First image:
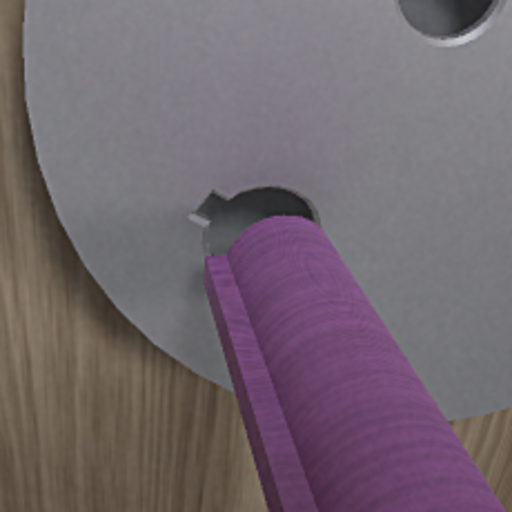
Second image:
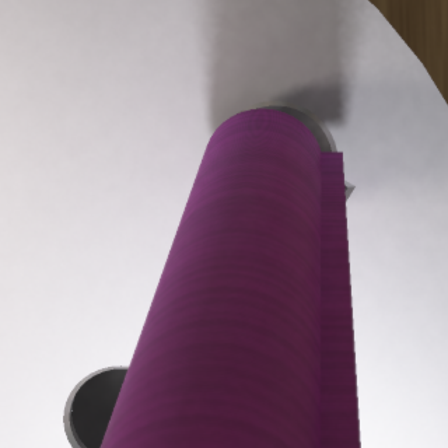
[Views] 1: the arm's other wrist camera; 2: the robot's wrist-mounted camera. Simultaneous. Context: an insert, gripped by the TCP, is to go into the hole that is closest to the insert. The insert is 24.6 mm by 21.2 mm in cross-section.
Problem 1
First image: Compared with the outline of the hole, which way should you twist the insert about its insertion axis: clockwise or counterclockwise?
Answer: Twist it clockwise.
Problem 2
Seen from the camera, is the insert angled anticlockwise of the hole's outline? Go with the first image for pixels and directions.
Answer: Yes
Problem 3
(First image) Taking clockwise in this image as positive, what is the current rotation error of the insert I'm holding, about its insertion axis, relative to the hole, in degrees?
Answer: -31°
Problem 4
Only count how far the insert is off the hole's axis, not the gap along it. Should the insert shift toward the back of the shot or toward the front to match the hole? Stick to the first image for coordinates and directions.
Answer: Toward the front
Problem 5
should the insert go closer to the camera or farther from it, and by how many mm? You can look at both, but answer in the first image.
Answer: closer to the camera, 2 mm
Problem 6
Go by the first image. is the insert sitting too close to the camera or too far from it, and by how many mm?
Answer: too far from the camera, 2 mm
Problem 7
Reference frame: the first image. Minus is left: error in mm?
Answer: 2 mm
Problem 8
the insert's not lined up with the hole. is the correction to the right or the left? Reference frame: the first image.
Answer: to the left
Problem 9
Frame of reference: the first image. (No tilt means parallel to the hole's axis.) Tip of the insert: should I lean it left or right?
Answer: Right.
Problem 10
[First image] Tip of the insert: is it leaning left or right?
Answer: Left.
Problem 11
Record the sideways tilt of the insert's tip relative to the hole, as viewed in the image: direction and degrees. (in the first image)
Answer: Left, 5°
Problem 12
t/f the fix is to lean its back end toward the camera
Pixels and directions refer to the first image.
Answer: false
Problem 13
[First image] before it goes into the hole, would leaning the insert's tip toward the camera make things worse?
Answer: no
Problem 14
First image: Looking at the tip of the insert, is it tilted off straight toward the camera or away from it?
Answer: Away
